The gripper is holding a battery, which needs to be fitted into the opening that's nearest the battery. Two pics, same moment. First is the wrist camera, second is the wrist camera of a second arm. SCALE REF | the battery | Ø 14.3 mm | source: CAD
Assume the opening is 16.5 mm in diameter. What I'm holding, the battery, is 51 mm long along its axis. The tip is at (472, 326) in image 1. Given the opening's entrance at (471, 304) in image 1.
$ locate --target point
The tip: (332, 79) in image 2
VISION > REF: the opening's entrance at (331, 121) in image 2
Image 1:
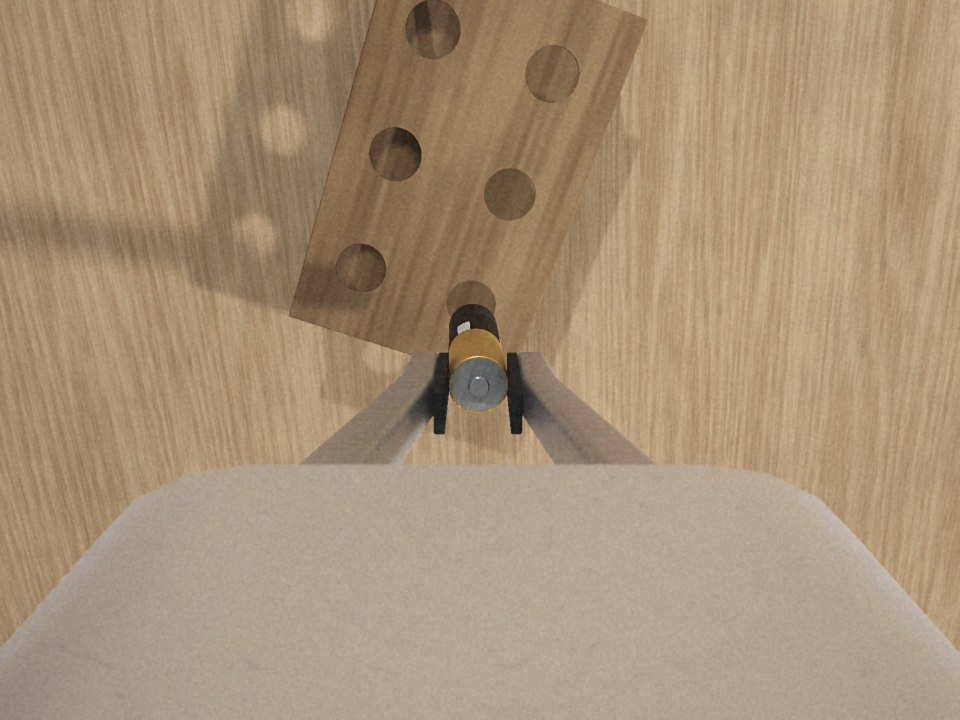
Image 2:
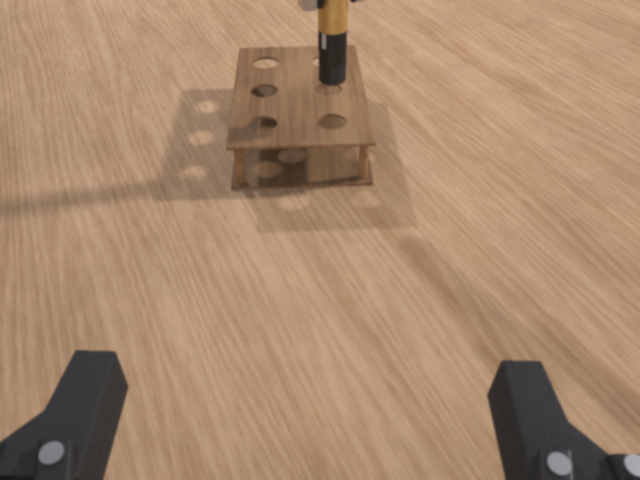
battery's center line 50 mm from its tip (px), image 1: (478, 385)
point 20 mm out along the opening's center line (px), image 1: (472, 321)
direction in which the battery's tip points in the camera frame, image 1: [-0.03, -0.31, 0.95]
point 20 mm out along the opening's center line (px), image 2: (331, 88)
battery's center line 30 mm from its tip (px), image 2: (332, 22)
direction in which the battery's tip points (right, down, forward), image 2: [0.00, 0.75, 0.66]
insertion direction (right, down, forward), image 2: [0.01, 0.75, 0.66]
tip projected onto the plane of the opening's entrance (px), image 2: (331, 121)
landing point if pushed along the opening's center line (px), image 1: (471, 305)

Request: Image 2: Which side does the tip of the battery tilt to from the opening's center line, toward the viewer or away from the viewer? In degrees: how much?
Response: 0°

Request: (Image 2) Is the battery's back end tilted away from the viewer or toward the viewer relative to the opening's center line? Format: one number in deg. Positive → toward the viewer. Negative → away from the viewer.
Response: 0
